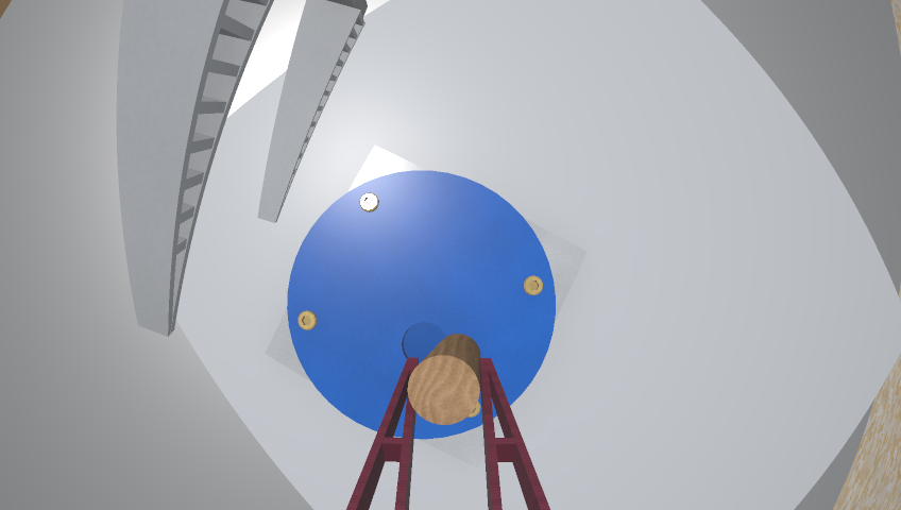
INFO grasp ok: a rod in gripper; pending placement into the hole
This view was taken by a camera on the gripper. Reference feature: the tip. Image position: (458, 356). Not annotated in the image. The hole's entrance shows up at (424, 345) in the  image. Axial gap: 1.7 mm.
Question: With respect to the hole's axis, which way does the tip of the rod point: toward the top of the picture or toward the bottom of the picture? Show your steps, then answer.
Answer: Tip at (458, 356)
50 mm back along its center line: (445, 385)
If it were straight, that would be at (462, 379)
The difference has a component of 6.1 px toward the bottom of the picture
At about 4.36 px/mm, that's 6.1 / 4.36 = 1.4 mm
Its rear end leans asin(1.4 / 50) = 2° that way, so its tip points toward the top of the picture
Answer: up
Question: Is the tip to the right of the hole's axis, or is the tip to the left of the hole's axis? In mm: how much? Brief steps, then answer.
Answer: Tip at (458, 356), hole at (424, 345)
Gap along the axis ≈ 1.7 mm
Pushed straight in, it lands at (457, 355)
Its miss has a component of 33.3 px to the right
Scale that way ≈ 2.95 px/mm
Offset = 33.3 / 2.95 = 11.3 mm
Answer: right, 11.3 mm
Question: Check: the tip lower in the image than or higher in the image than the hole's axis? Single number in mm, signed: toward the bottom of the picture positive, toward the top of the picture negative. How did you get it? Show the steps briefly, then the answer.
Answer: Tip at (458, 356), hole at (424, 345)
Gap along the axis ≈ 1.7 mm
Pushed straight in, it lands at (457, 355)
Its miss has a component of 10.5 px toward the bottom of the picture
Scale that way ≈ 2.92 px/mm
Offset = 10.5 / 2.92 = 3.6 mm
Answer: 3.6
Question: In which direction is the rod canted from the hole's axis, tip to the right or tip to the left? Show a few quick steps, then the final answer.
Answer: Tip at (458, 356)
50 mm back along its center line: (445, 385)
If it were straight, that would be at (462, 379)
The difference has a component of 16.6 px to the left
At about 4.47 px/mm, that's 16.6 / 4.47 = 3.7 mm
Its rear end leans asin(3.7 / 50) = 4° that way, so its tip points to the right
Answer: right
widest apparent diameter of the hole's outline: 46 px
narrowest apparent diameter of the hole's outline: 45 px
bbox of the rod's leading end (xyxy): [435, 333, 480, 378]
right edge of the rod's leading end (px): (480, 356)
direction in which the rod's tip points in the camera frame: [0.08, 0.08, 0.99]
